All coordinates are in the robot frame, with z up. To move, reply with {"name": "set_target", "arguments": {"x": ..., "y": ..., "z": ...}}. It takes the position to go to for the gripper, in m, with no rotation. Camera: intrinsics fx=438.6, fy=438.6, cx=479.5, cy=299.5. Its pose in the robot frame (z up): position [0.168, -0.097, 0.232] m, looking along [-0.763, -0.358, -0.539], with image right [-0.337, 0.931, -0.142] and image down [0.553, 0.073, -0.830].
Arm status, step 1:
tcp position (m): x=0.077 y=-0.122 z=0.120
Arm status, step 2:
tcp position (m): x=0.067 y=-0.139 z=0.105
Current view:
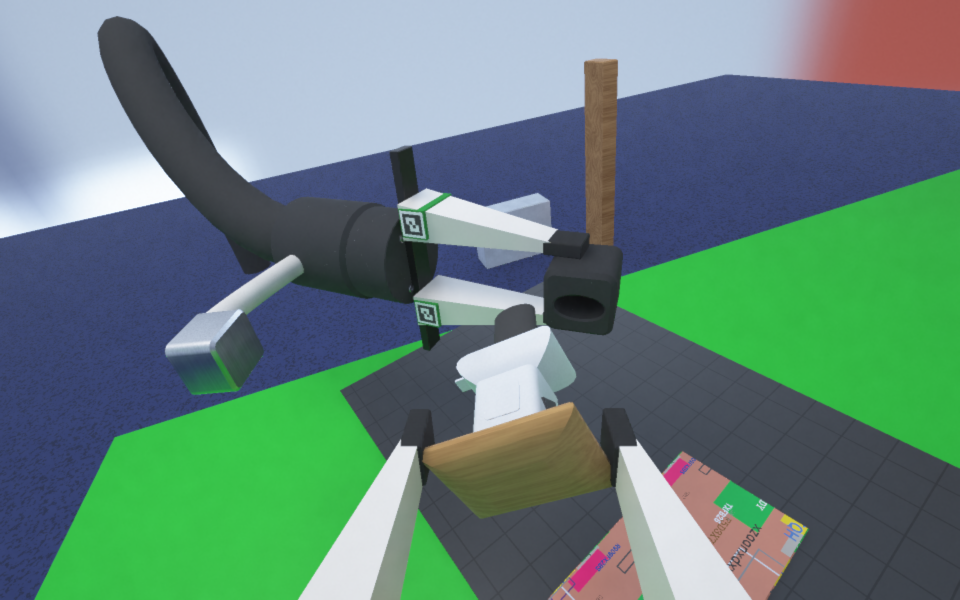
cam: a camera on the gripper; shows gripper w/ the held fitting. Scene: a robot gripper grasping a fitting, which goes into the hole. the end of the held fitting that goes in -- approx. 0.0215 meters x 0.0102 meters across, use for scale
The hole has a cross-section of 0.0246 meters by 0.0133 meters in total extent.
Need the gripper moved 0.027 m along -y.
{"name": "set_target", "arguments": {"x": 0.067, "y": -0.166, "z": 0.105}}
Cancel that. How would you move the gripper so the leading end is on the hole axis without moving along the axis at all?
{"name": "set_target", "arguments": {"x": 0.067, "y": -0.110, "z": 0.104}}
